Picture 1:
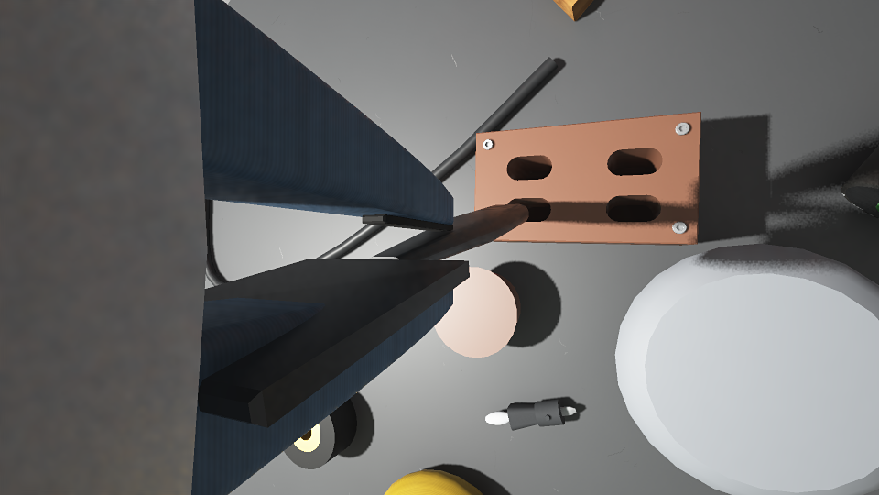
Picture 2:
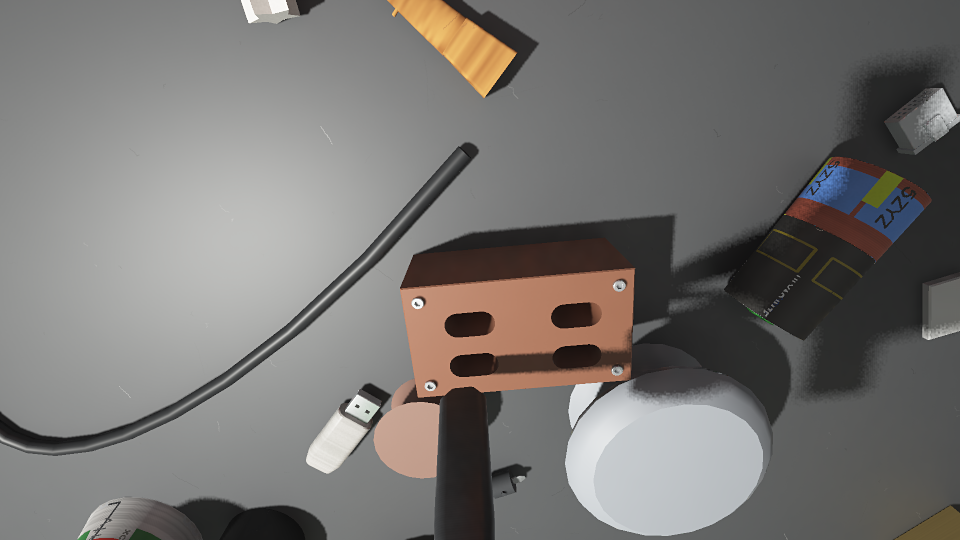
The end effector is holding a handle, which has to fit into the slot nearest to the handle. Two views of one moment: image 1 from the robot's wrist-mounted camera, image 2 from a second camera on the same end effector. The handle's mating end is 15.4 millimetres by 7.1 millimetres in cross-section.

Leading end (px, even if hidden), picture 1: [510, 213]
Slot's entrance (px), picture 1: [527, 210]
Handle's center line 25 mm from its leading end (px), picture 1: [491, 221]
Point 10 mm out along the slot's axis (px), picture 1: [522, 207]
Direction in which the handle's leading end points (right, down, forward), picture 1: [0.39, -0.18, 0.90]
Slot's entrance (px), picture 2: [474, 365]
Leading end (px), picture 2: [462, 391]
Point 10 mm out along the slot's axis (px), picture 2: [474, 381]
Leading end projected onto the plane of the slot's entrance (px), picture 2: [463, 371]
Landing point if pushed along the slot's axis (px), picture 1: [517, 215]

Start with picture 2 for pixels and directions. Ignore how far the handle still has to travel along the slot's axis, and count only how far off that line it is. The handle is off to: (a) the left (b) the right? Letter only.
a

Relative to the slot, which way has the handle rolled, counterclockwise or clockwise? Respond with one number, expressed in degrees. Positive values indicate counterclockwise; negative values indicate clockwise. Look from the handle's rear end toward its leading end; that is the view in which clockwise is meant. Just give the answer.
1

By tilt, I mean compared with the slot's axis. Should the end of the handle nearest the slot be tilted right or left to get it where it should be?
right

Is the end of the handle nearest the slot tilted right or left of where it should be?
left

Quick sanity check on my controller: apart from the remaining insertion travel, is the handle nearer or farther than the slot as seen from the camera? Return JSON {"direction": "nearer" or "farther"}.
{"direction": "farther"}

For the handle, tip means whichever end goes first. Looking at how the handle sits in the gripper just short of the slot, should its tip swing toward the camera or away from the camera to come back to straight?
Its tip should swing 10° away from the camera.

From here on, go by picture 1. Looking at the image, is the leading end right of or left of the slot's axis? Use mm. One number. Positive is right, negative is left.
-4.1

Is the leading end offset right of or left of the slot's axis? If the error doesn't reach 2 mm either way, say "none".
Left

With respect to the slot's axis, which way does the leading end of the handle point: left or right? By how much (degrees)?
0°
